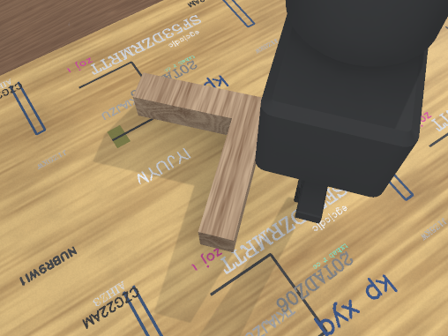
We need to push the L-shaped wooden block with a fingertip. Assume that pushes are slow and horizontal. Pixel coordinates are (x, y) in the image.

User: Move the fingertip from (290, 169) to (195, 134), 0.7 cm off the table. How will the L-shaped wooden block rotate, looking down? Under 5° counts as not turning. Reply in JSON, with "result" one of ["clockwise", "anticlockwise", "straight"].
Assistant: {"result": "straight"}
